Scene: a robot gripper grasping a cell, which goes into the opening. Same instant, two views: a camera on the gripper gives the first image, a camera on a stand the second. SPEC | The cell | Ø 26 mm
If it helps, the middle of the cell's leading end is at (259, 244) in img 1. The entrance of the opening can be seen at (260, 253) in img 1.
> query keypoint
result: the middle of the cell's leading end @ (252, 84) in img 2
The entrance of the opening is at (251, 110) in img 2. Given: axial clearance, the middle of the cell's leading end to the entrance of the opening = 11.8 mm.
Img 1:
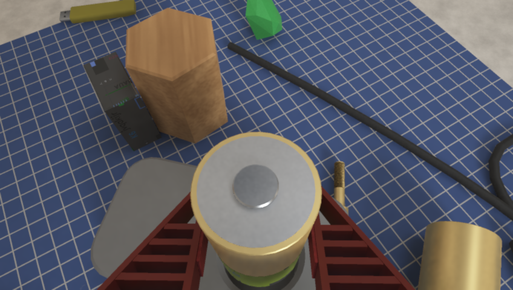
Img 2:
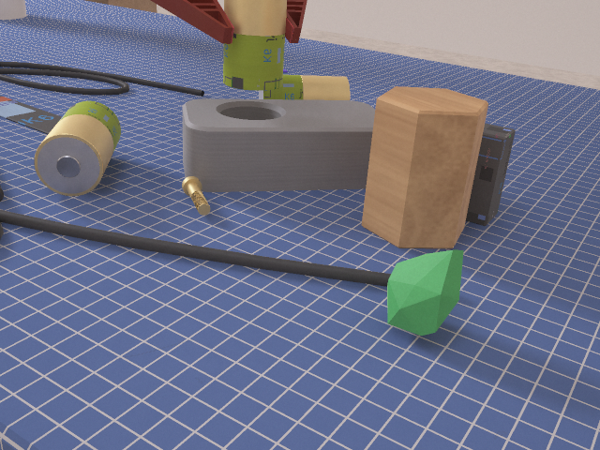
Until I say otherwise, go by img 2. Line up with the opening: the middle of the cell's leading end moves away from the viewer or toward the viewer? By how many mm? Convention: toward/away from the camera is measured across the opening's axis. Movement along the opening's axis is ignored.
0 mm

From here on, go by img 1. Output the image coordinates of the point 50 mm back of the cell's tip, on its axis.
(255, 187)

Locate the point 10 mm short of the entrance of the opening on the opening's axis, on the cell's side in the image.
(260, 247)

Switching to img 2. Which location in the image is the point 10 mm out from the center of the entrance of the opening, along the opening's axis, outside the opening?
(251, 87)

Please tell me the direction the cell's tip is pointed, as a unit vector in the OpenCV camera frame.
[-0.07, 0.90, 0.43]

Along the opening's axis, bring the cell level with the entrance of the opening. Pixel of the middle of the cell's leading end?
(251, 110)

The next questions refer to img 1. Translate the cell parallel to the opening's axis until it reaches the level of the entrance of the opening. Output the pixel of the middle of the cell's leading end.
(260, 251)

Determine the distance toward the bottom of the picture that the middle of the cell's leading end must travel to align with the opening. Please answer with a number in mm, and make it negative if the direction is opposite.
+1
